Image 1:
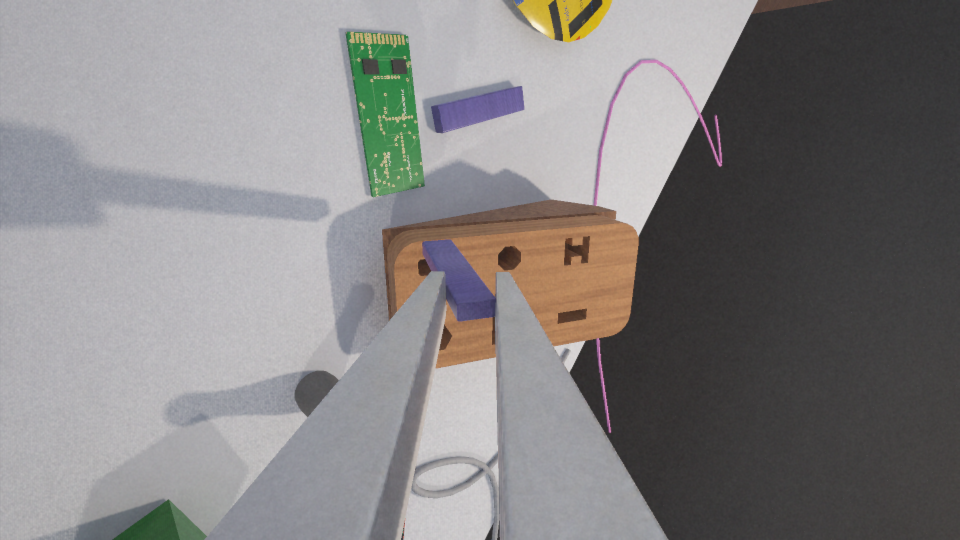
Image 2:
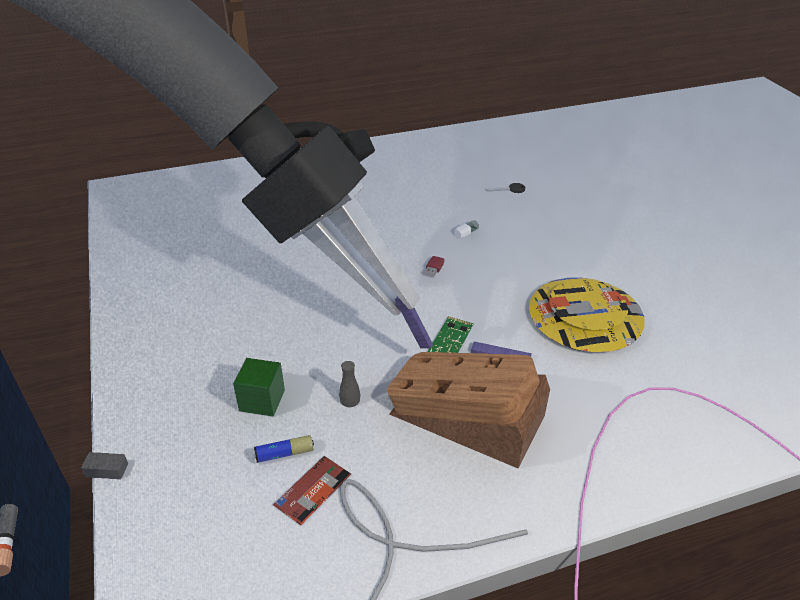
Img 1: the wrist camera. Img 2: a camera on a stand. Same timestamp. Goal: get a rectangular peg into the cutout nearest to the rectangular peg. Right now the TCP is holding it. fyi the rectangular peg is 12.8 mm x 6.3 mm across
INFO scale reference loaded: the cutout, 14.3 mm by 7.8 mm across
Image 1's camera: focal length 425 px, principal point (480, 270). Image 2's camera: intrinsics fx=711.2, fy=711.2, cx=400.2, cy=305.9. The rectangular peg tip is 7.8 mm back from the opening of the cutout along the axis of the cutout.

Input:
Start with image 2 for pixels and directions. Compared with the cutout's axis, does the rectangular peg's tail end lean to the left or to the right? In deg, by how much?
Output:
5° left
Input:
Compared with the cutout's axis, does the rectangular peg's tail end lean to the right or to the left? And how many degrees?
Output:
5° left
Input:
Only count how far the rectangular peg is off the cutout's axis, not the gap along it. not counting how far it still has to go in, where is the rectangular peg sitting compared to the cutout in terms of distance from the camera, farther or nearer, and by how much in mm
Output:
farther, 8 mm
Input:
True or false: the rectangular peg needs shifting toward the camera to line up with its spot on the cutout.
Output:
True
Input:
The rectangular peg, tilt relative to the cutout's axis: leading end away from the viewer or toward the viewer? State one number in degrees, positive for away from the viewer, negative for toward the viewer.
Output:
2
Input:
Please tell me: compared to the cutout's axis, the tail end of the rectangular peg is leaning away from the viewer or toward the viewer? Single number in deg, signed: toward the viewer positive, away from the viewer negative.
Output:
2
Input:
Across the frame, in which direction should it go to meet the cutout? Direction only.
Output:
left
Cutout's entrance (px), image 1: (433, 266)
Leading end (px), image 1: (437, 247)
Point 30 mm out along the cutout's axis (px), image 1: (452, 288)
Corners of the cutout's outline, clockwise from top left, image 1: (417, 259), (449, 256), (449, 273), (418, 276)
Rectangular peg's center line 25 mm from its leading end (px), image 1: (450, 268)
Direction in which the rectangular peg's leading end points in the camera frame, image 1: [-0.29, -0.37, 0.88]
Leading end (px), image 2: (426, 346)
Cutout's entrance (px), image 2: (424, 359)
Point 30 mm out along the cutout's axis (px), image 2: (413, 334)
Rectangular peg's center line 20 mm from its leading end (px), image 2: (418, 330)
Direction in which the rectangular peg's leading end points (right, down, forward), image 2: [0.41, 0.78, 0.48]
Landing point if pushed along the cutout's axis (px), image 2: (429, 352)
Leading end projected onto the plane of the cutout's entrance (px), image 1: (432, 242)
